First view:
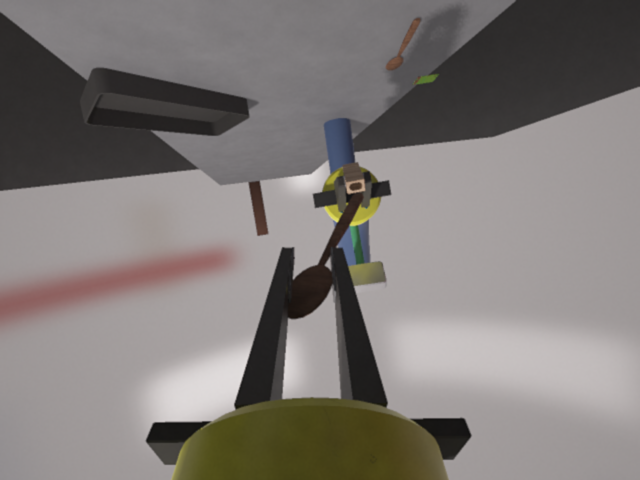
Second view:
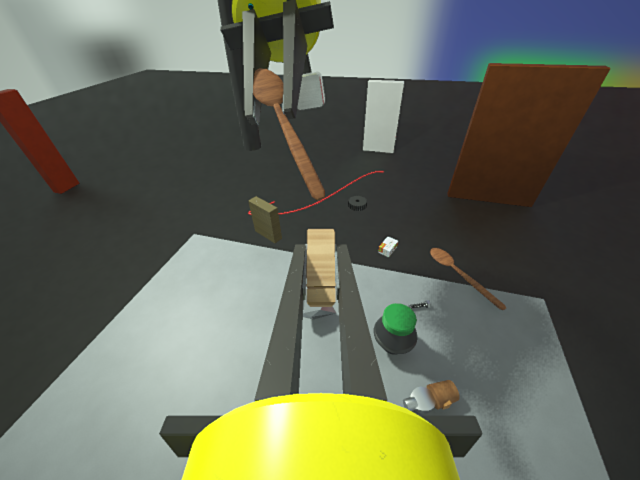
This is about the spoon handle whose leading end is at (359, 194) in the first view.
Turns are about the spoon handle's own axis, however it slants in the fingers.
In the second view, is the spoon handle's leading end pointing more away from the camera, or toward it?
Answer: Toward
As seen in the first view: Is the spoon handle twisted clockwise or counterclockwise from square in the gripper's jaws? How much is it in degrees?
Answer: 18° counterclockwise
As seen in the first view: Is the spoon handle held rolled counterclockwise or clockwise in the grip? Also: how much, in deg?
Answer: 18° counterclockwise
